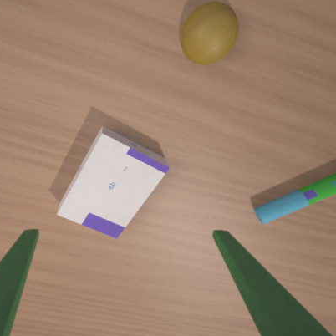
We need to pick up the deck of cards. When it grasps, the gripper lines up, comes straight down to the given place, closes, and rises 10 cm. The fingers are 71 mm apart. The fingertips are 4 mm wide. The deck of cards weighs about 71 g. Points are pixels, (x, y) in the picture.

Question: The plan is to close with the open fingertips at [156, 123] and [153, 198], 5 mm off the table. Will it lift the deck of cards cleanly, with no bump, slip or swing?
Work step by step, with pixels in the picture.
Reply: Way in: clear.
The fingers overlap it by 12 mm from their tips.
They meet a corner or a slope.
That's too steep for friction to hold.
Answer: No.
